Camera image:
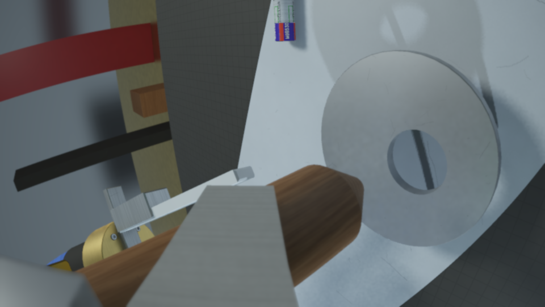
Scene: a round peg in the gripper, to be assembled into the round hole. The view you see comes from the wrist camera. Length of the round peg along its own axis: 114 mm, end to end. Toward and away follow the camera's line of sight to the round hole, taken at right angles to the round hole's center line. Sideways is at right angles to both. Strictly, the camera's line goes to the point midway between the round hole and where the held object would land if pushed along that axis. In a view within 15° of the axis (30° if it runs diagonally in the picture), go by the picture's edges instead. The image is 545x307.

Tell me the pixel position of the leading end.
(354, 187)

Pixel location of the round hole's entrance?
(415, 163)

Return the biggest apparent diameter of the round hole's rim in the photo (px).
68

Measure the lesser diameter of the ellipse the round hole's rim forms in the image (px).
57

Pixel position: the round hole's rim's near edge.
(440, 145)

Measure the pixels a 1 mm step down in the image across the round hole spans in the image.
2.2

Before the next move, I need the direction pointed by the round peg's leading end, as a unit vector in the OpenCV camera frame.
[0.74, -0.30, 0.60]

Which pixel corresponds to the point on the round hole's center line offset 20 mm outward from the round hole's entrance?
(395, 178)

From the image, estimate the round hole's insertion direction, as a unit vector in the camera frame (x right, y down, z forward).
[0.75, -0.30, 0.59]

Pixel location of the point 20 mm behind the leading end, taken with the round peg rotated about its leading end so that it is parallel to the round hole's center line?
(318, 209)

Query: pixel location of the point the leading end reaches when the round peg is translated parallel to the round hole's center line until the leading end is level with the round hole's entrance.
(401, 156)

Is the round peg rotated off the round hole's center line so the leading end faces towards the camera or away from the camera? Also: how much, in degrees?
1.0 degrees away

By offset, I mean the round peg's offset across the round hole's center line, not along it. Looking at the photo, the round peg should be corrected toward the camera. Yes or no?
Yes

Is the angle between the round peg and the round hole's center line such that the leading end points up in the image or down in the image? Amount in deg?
1.0 degrees up
